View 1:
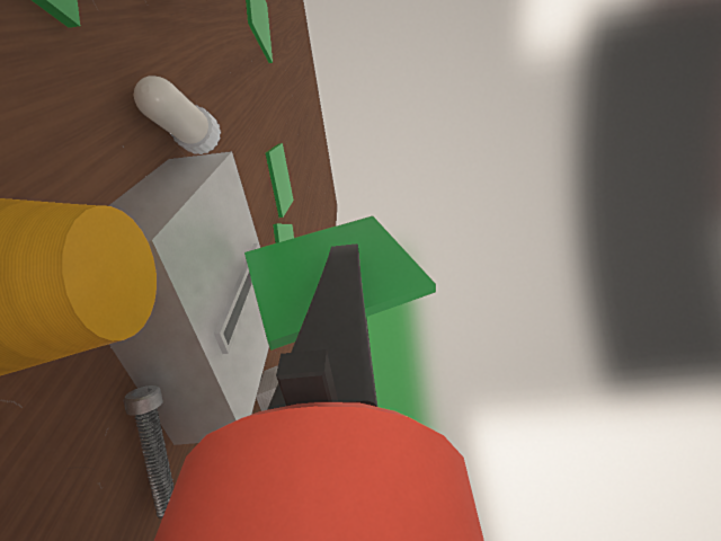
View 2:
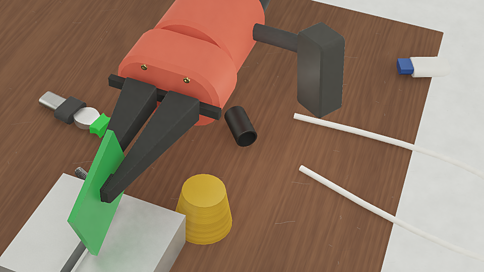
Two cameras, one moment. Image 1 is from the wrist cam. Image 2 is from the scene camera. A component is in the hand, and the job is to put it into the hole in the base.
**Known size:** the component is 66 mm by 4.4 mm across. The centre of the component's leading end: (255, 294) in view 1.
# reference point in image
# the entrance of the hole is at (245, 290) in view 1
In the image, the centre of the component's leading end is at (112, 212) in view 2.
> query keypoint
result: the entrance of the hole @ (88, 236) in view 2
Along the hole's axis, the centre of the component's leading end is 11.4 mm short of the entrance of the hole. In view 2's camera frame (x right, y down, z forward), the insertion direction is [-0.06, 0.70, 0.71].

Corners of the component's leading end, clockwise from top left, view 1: (244, 252), (246, 259), (270, 350), (267, 342)
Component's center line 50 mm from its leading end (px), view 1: (363, 260)
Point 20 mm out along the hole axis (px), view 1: (286, 286)
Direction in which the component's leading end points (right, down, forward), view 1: [-0.93, 0.30, -0.23]
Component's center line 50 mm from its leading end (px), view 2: (96, 185)
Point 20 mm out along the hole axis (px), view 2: (86, 218)
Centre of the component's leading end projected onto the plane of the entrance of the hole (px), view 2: (113, 222)
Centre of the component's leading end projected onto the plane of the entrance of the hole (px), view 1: (229, 296)
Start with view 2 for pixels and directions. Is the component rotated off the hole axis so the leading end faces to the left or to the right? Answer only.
Right
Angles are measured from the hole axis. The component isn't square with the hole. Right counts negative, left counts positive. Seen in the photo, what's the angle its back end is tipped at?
10°
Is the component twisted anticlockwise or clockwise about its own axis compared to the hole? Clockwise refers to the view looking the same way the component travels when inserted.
Anticlockwise
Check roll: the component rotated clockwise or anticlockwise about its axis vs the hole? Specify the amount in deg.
Anticlockwise, 3°
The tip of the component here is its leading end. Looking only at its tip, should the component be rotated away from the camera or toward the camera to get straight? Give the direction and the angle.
Toward the camera, 17°
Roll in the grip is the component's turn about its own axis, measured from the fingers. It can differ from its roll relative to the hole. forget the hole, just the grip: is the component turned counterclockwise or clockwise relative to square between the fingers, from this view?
counterclockwise
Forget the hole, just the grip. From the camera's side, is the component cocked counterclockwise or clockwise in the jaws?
counterclockwise
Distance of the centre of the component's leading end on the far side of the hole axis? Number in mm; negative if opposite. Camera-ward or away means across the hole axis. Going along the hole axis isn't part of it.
+10.0
